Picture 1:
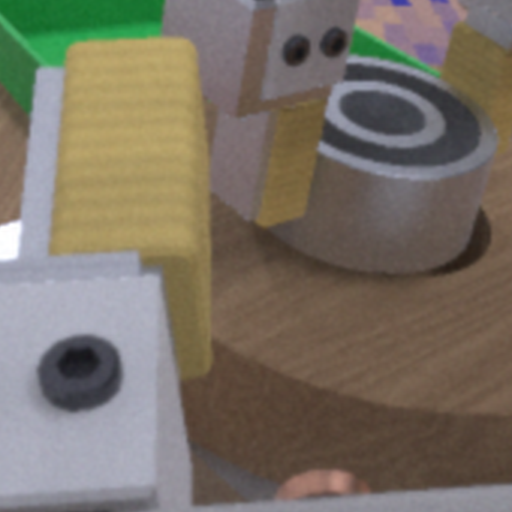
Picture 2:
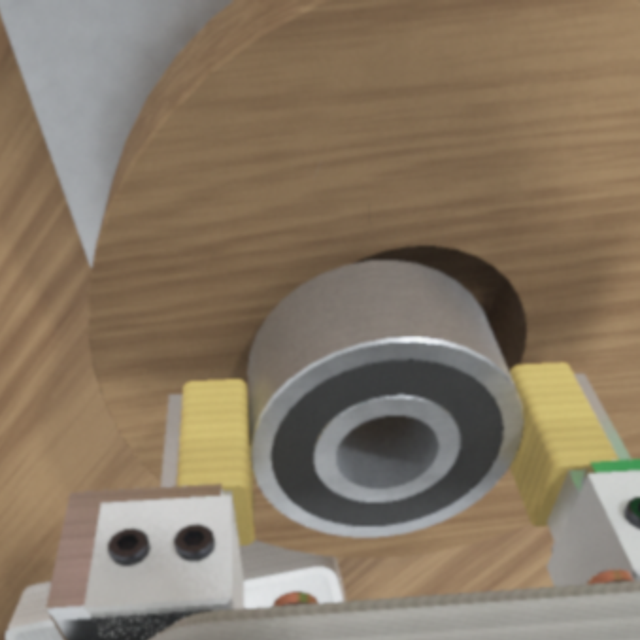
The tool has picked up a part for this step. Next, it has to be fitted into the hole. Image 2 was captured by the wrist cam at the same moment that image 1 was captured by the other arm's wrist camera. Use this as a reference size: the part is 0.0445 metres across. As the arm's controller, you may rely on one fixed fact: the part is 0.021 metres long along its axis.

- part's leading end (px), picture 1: [359, 205]
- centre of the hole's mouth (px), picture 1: [381, 210]
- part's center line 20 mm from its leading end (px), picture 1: [381, 115]
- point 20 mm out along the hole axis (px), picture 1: [403, 122]
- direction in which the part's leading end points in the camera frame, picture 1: [-0.21, 0.79, 0.58]
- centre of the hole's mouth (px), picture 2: [404, 361]
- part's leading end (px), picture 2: [369, 373]
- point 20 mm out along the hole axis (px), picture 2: [424, 435]
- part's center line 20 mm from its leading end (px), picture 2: [386, 451]
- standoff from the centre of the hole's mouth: 3.0 mm
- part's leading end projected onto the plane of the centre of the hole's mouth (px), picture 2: [367, 363]
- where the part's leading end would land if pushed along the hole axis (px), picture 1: [356, 218]
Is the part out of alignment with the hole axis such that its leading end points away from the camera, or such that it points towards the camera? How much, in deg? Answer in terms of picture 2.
0°
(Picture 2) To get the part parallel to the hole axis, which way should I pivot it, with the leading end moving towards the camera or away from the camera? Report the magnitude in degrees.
0°
